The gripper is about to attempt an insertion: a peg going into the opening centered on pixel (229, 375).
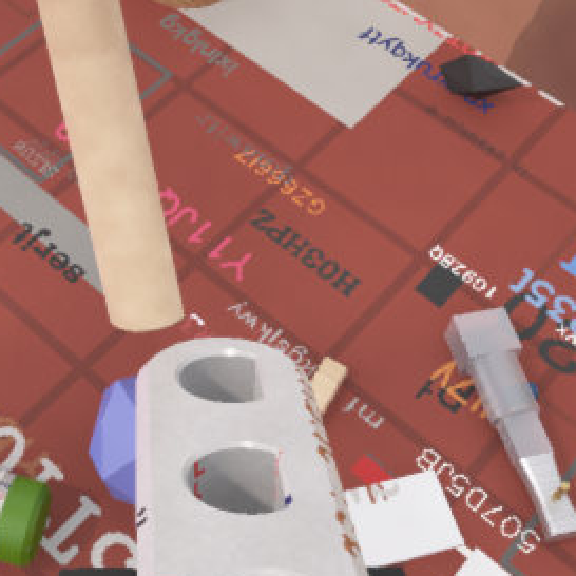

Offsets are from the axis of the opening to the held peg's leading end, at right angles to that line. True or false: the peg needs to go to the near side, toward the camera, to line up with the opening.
True
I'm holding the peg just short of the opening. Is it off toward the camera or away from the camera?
It's off away from the camera.
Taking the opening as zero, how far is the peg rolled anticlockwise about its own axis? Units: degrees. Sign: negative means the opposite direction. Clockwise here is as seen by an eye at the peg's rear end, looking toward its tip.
14
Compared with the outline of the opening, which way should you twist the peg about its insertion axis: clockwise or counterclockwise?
Twist it clockwise.
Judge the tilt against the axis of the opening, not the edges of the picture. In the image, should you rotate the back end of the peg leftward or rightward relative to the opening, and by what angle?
Rightward, 11°
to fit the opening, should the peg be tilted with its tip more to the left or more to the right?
left
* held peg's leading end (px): [152, 313]
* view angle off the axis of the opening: 61°
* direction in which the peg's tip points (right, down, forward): [0.20, 0.93, 0.30]
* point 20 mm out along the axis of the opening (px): [233, 177]
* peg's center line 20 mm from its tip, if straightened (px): [152, 128]
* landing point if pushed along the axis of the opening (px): [152, 325]
